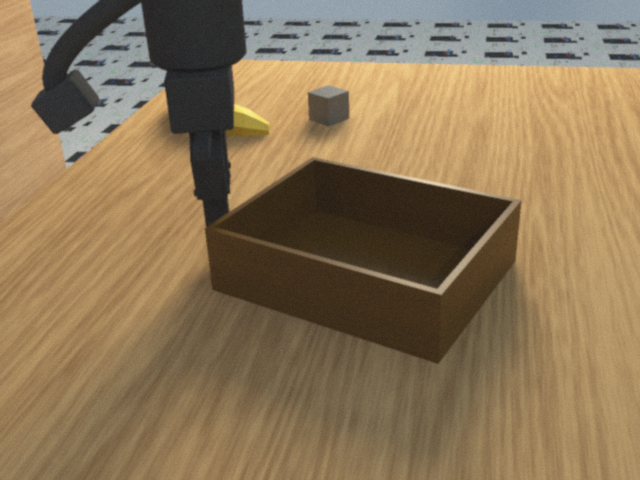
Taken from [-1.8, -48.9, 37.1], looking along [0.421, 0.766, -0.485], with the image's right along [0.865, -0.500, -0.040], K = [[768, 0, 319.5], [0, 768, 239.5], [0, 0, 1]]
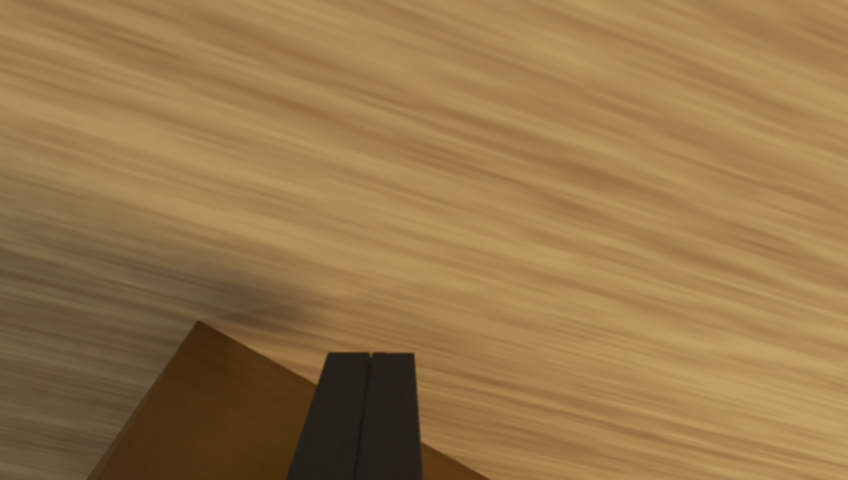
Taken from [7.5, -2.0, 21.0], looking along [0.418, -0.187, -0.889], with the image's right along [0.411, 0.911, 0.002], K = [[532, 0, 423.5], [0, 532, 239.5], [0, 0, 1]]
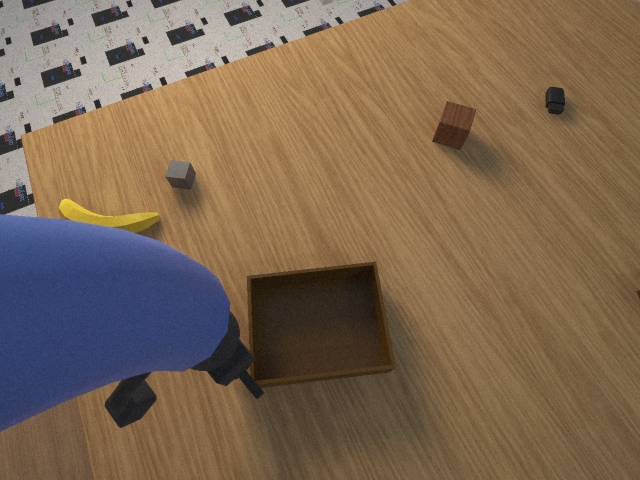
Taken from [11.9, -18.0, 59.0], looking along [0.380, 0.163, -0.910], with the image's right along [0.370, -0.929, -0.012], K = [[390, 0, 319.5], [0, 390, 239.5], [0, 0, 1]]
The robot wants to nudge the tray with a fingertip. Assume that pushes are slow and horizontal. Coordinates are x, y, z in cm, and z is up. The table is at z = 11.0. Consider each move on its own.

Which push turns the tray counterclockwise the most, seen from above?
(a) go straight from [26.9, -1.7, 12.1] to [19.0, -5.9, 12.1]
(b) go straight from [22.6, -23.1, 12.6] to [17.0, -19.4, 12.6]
(a)
